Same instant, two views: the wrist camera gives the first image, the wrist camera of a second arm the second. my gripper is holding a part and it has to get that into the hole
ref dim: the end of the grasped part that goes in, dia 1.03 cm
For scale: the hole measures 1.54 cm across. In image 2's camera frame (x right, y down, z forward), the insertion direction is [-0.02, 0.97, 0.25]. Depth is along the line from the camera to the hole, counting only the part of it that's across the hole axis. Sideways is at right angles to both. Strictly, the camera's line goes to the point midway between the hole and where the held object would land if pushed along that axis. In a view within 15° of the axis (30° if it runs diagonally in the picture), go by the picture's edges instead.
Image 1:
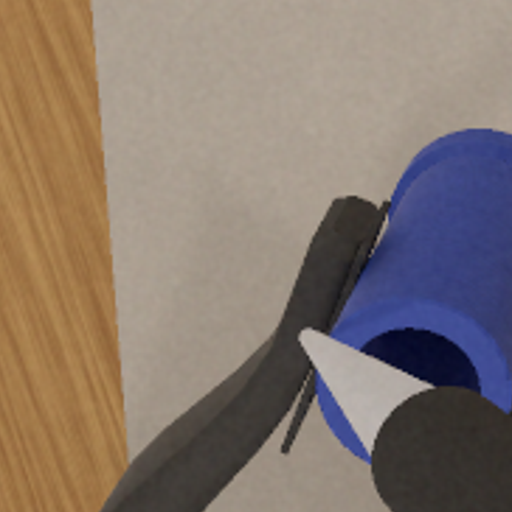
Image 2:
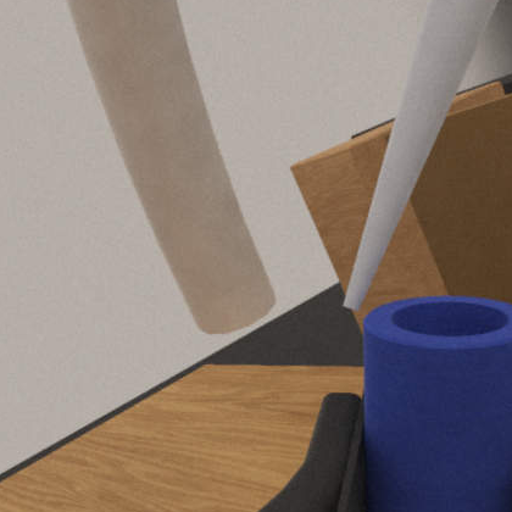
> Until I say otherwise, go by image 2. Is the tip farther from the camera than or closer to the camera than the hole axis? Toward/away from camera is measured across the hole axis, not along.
farther
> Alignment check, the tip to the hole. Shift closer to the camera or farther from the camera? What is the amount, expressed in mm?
closer, 2.4 mm
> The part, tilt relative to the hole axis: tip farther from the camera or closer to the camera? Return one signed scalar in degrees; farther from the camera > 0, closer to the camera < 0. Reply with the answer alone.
-18
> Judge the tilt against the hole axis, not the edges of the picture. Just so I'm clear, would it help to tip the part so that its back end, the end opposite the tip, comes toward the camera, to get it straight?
Yes
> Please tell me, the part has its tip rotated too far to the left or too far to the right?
Too far to the left.
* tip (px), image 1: (308, 337)
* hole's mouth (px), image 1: (413, 390)
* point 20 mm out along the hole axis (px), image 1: (382, 468)
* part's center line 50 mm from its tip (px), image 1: (428, 444)
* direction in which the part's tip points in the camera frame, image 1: [-0.40, -0.16, 0.90]
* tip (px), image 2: (350, 308)
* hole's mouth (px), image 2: (450, 317)
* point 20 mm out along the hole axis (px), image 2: (452, 163)
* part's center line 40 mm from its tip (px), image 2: (451, 30)
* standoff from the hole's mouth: 0.6 mm
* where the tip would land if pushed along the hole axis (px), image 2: (350, 313)
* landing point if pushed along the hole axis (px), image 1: (309, 335)
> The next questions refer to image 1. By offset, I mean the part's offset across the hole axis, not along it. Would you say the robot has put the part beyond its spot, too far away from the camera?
No
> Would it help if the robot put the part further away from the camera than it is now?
Yes
